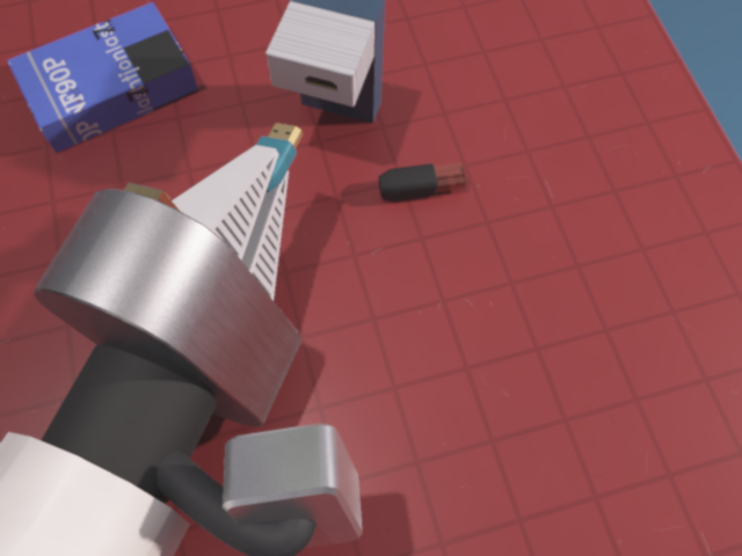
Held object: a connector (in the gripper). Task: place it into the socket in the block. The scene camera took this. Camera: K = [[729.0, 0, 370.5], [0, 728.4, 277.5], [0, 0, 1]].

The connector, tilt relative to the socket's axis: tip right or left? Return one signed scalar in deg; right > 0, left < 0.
+4.1

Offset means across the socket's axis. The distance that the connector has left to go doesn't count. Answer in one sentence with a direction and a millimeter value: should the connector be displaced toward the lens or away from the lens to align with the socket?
It should be displaced 3.8 mm toward the lens.

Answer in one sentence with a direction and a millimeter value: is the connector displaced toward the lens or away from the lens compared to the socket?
It is displaced 3.8 mm away from the lens.

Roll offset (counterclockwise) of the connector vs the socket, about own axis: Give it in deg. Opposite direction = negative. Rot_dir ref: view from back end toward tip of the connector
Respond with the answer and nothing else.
+15.7

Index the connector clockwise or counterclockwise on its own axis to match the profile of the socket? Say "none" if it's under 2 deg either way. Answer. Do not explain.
Clockwise

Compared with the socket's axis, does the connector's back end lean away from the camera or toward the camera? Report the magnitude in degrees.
Away, 2.2 deg
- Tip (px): [287, 127]
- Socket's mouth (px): [321, 82]
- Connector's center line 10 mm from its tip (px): [278, 145]
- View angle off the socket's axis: 54.1 deg
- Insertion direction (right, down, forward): [0.30, -0.87, 0.40]
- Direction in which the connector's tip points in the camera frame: [0.37, -0.85, 0.37]
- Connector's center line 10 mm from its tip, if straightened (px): [279, 146]
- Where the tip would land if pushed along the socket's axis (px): [307, 82]
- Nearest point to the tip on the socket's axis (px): [301, 128]
